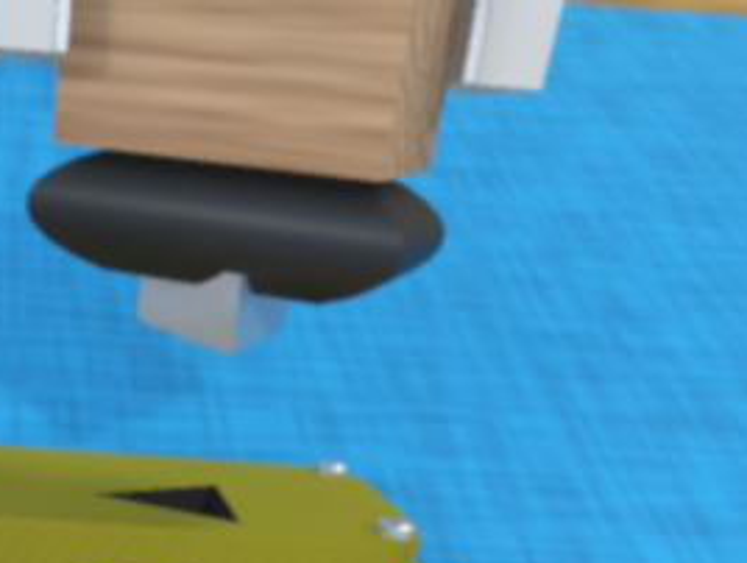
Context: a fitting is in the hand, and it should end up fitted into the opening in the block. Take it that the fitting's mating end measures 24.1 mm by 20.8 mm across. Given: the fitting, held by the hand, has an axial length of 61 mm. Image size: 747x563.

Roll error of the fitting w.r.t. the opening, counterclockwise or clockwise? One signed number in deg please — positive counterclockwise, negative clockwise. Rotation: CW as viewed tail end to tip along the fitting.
-29
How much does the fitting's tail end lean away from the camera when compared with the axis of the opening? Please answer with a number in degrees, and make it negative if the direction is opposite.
-6
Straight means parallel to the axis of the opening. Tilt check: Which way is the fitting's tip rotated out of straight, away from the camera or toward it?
The tip is rotated 6° away from the camera.
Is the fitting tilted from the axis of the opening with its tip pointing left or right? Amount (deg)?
1° left
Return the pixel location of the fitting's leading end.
x=216, y=335
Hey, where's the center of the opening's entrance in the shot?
x=182, y=500
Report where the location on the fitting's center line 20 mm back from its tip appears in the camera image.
x=235, y=200
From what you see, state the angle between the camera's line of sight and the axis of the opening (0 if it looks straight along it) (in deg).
77
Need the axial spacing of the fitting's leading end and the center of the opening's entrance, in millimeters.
26.6
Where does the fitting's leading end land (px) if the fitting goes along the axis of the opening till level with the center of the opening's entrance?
x=196, y=501
